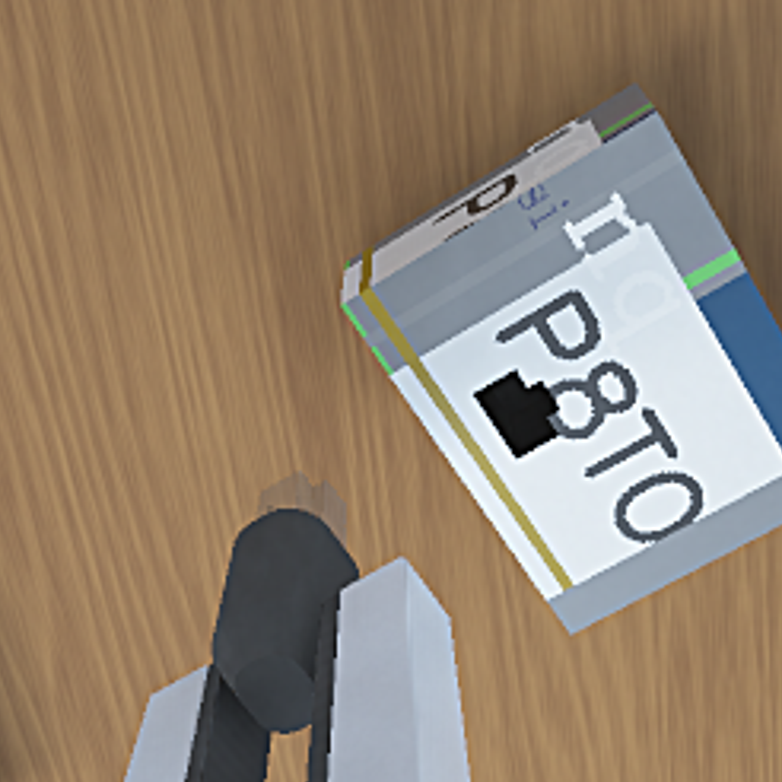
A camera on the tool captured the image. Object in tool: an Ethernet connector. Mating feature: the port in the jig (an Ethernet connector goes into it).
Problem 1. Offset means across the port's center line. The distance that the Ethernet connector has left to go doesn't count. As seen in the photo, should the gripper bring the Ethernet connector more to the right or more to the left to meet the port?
It should bring it more to the right.
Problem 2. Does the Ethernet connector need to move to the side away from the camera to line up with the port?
No
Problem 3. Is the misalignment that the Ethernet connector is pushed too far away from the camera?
Yes
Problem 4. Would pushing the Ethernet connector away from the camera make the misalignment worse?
Yes
